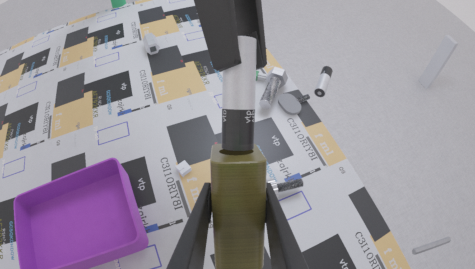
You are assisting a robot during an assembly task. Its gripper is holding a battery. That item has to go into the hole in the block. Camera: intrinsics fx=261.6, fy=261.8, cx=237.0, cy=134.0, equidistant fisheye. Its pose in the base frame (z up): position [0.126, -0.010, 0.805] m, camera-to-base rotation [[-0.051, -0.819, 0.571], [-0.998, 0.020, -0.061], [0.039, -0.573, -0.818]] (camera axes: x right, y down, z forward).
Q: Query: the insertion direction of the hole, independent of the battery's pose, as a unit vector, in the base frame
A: [-0.72, 0.00, -0.70]

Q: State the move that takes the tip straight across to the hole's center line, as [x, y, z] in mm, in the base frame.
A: [2.4, 0.7, -2.5]

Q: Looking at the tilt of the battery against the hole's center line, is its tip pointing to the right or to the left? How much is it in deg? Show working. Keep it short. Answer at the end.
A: Tip at x=237, y=148
50 mm back along its center line: x=239, y=69
If it were straight, that would be at x=236, y=69
The difference has a component of 2.4 px to the right
At about 1.59 px/mm, that's 2.4 / 1.59 = 1.5 mm
Its tail end leans asin(1.5 / 50) = 2° that way, so its tip points to the left
Final answer: 2° left
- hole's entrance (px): x=236, y=151
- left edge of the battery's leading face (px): x=221, y=147
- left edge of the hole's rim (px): x=219, y=151
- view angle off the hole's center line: 77°
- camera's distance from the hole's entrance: 17.3 cm
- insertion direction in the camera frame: [0.01, 0.99, 0.16]
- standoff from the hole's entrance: 2.9 mm
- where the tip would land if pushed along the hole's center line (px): x=237, y=152
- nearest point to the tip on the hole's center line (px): x=236, y=146
